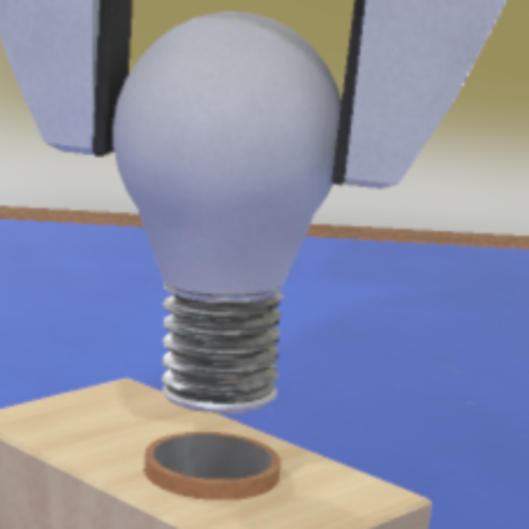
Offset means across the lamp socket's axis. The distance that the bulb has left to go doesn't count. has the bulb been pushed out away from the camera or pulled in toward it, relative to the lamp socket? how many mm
pulled in toward the camera, 2.7 mm
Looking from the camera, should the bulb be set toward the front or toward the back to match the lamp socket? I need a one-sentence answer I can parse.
It should be set toward the back.
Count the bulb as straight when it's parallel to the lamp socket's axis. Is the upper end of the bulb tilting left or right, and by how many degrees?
Left, 2 degrees
